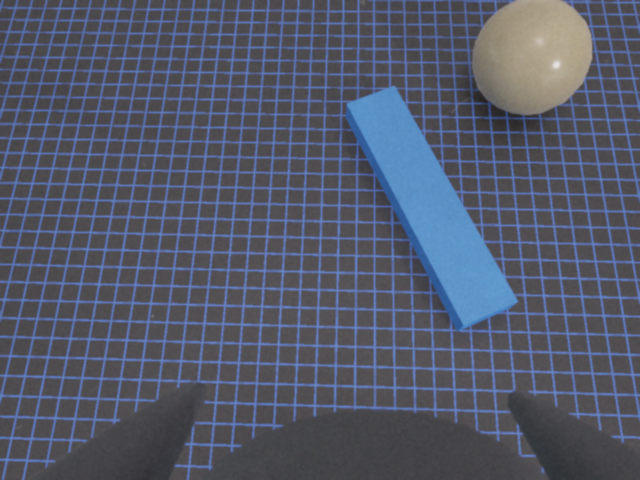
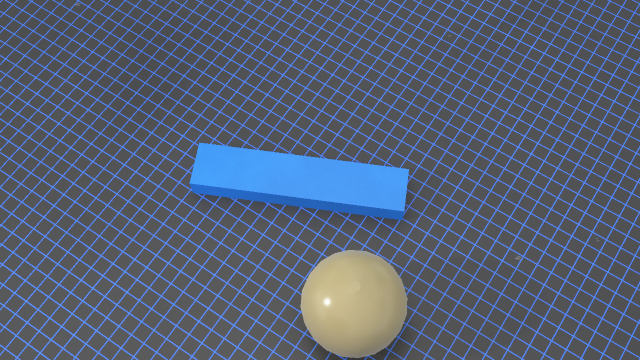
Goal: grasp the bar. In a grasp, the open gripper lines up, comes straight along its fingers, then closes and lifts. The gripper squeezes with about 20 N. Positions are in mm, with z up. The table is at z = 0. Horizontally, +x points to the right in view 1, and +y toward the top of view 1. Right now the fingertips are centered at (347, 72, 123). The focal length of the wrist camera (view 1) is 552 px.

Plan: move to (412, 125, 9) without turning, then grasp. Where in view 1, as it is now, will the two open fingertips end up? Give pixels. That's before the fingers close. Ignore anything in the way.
(401, 299) and (559, 302)

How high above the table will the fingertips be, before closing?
9 mm

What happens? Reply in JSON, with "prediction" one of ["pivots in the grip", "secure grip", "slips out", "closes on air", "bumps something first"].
{"prediction": "secure grip"}
